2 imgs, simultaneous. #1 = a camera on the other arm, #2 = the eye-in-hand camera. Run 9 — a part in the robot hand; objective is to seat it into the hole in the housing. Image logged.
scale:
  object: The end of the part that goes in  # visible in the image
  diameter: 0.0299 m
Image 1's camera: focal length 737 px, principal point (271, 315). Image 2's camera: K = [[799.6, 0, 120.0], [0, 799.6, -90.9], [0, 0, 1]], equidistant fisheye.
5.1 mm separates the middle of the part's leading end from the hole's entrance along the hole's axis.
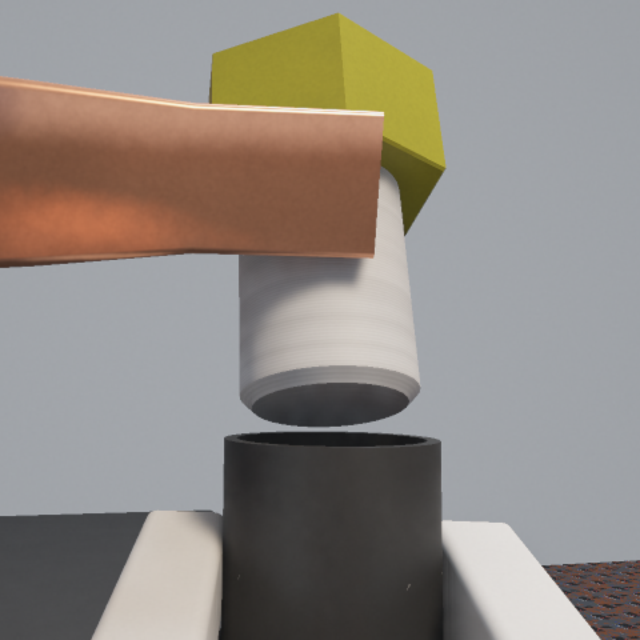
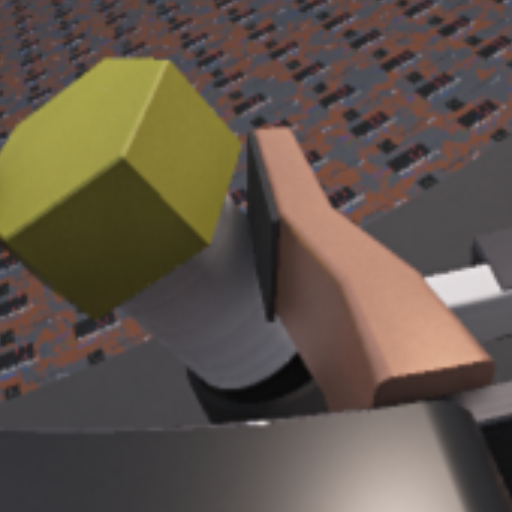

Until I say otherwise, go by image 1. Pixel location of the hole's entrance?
(331, 438)

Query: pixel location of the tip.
(330, 407)

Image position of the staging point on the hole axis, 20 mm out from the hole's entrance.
(331, 316)

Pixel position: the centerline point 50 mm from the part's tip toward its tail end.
(315, 154)

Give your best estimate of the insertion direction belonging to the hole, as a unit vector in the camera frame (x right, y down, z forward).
[-0.01, 1.00, -0.09]

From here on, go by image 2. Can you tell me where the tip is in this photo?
(258, 332)

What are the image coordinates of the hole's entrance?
(265, 347)

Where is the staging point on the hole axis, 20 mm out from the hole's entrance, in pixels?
(239, 283)

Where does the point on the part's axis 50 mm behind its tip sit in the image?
(105, 184)

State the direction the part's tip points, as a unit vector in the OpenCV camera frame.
[0.62, 0.76, 0.19]

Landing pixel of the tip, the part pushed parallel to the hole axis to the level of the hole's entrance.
(265, 348)

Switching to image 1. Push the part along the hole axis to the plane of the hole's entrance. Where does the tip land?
(330, 438)

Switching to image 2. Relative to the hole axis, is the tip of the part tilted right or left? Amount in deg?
right, 18°

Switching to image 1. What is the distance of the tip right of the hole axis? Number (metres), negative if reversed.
-0.0002

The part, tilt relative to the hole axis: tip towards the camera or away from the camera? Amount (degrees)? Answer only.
towards, 18°

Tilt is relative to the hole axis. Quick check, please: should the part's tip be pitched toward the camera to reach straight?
No
